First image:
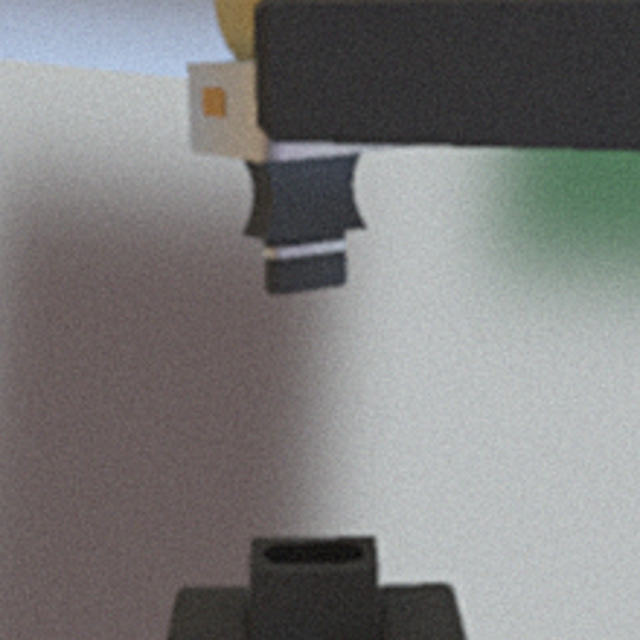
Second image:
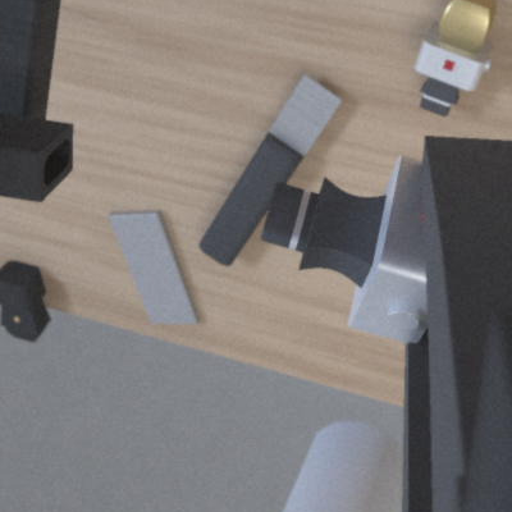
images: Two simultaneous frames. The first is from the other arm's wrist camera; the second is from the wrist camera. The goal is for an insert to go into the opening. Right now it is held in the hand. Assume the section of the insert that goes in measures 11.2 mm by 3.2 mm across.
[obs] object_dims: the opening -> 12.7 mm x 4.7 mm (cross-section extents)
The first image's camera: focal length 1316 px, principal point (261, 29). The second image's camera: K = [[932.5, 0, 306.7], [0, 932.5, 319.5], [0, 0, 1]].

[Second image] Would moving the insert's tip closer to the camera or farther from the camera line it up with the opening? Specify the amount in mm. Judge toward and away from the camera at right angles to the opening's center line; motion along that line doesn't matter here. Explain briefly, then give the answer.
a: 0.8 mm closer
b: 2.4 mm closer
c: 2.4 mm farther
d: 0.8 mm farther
The second image: leading end at (268, 210), opening at (57, 161)
The first image: leading end at (307, 289), opening at (313, 553)
Let g be the gap along the axis, d the offset away from the second image's camera, and s the offset downward in the second image
s ≈ 2.5 mm
In the second image it looks 32.1 mm out along the axis: 0.96 g + 0.29 d = 32.1
In the first image it looks 0.1 mm across the axis (right is positive): -0.94 d + 0.35 s = 0.1
Solving: g = 33.2 mm, d = 0.8 mm
Answer: a
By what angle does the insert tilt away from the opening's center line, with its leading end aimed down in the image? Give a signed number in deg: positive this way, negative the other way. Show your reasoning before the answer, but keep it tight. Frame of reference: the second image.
Leading end at (268, 210)
20 mm back along its center line: (391, 246)
If it were straight, that would be at (395, 229)
The difference has a component of 17.6 px down in the image
At about 6.45 px/mm, that's 17.6 / 6.45 = 2.7 mm
Its tail end leans asin(2.7 / 20) = 8° that way, so its leading end points up in the image
Answer: -8
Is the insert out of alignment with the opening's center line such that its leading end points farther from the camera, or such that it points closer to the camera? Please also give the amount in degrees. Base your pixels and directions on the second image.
Closer, 4°
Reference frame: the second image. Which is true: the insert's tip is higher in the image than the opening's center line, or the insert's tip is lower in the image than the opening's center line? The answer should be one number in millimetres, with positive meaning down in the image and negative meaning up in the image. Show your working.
Leading end at (268, 210), opening at (57, 161)
Gap along the axis ≈ 33.3 mm
Pushed straight in, it lands at (57, 178)
Its miss has a component of 16.2 px down in the image
Scale that way ≈ 6.5 px/mm
Offset = 16.2 / 6.5 = 2.5 mm
Answer: +2.5
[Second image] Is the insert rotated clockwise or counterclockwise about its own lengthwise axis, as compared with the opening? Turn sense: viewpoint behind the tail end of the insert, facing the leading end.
Counterclockwise
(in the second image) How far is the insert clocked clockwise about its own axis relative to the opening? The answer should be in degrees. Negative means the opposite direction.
-30
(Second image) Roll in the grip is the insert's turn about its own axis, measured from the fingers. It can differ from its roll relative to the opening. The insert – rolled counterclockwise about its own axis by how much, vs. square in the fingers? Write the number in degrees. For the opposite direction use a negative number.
+30
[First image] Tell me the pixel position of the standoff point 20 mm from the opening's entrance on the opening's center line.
(309, 401)
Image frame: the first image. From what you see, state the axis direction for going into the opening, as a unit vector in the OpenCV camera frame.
[0.03, 0.99, 0.15]
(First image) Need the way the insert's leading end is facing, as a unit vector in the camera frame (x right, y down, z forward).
[0.04, 1.00, 0.00]
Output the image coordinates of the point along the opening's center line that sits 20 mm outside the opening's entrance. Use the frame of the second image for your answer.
(185, 181)
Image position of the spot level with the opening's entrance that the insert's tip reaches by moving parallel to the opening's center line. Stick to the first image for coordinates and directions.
(314, 542)
